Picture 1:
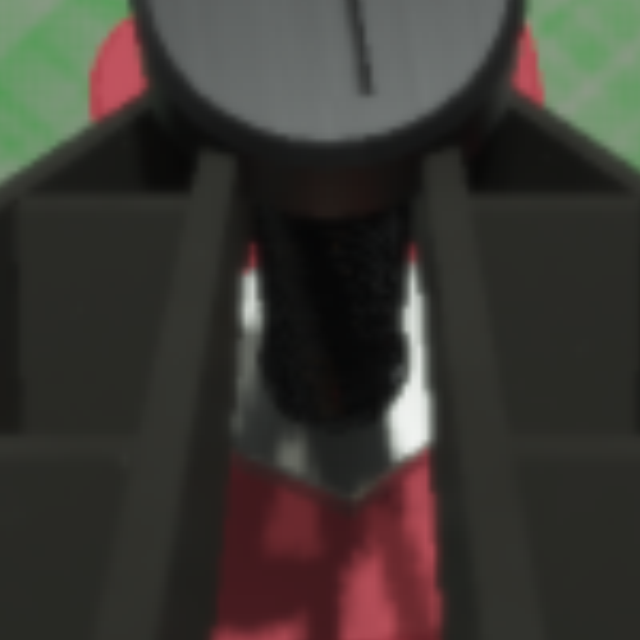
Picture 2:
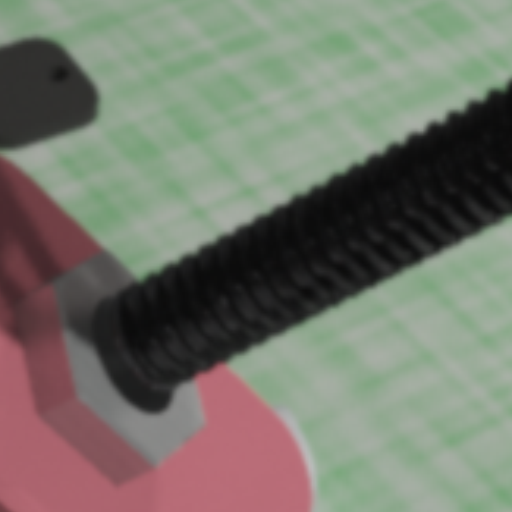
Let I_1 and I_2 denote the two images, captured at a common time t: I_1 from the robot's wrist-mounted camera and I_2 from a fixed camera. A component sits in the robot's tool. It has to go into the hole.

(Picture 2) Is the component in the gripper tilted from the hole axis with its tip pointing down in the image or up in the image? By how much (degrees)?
Down, 1°
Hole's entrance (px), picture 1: (335, 356)
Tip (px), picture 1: (334, 359)
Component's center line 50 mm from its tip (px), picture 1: (330, 91)
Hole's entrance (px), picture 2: (134, 354)
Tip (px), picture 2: (144, 340)
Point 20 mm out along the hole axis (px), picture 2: (322, 260)
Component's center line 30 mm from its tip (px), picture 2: (434, 189)
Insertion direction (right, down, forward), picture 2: [-0.78, 0.40, 0.48]
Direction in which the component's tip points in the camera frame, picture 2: [-0.78, 0.42, 0.47]
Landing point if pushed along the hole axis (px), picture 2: (129, 348)
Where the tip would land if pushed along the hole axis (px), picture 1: (333, 366)
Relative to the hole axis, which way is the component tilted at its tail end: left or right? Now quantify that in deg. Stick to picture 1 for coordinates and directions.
Left, 1°
